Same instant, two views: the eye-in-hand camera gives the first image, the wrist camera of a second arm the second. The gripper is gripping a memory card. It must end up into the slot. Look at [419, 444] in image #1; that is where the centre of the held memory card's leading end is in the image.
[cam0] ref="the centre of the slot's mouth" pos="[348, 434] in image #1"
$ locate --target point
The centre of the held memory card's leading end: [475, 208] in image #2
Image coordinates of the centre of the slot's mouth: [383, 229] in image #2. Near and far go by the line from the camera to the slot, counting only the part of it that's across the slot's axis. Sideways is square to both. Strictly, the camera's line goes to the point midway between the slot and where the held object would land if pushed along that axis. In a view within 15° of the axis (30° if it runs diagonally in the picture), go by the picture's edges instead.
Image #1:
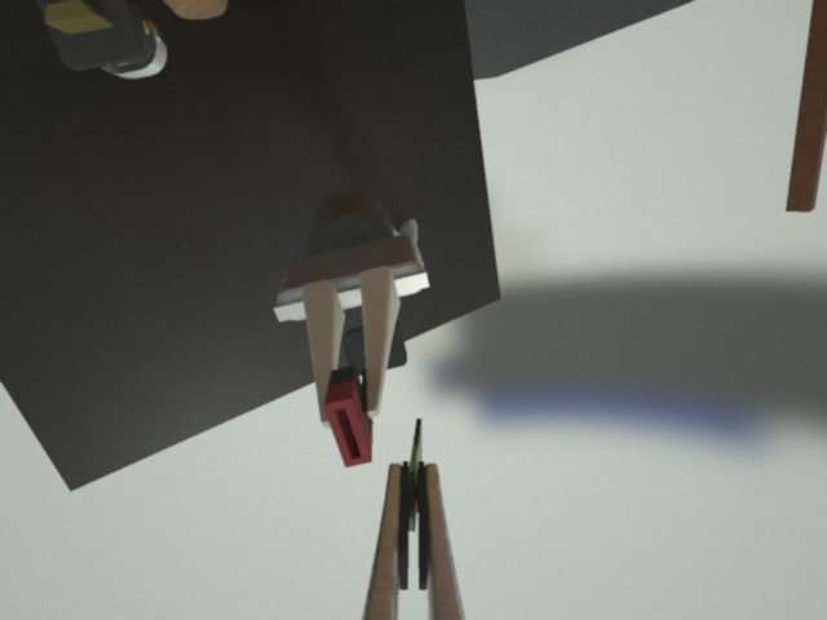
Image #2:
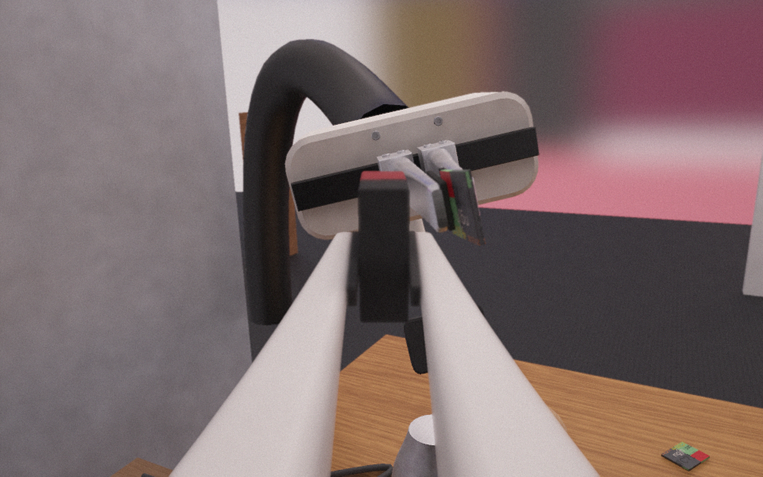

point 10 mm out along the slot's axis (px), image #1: [346, 450]
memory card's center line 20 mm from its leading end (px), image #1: [415, 477]
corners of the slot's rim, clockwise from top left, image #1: [334, 410], [344, 408], [361, 457], [351, 459]
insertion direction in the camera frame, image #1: [-0.07, -0.37, 0.93]
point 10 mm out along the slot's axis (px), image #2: [382, 220]
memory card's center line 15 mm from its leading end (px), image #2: [461, 204]
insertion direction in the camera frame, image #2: [0.01, 0.27, -0.96]
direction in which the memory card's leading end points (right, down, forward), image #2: [0.14, 0.13, -0.98]
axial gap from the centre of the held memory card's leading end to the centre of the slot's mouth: 11.7 mm
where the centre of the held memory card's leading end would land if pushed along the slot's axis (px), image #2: [482, 216]
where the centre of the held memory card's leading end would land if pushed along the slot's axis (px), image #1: [416, 426]

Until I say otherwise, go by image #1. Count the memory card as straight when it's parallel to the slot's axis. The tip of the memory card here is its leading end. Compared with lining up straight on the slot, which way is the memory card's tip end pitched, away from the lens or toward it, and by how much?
Away from the lens, 6°

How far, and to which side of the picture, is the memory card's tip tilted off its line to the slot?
9° to the right

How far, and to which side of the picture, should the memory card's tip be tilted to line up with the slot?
9° to the left

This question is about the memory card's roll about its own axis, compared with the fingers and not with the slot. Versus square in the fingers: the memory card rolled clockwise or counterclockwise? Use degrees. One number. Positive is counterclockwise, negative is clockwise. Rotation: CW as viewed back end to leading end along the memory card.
0

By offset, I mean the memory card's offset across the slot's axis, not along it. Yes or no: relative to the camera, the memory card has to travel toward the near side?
No

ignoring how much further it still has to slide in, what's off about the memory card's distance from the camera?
it's too close

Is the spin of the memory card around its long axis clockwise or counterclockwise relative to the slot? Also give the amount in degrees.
12° clockwise

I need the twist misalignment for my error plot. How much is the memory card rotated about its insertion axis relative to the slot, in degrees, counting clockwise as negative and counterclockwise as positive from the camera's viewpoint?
-12°

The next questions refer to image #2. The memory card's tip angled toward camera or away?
toward

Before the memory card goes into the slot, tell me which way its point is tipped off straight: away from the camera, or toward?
Toward
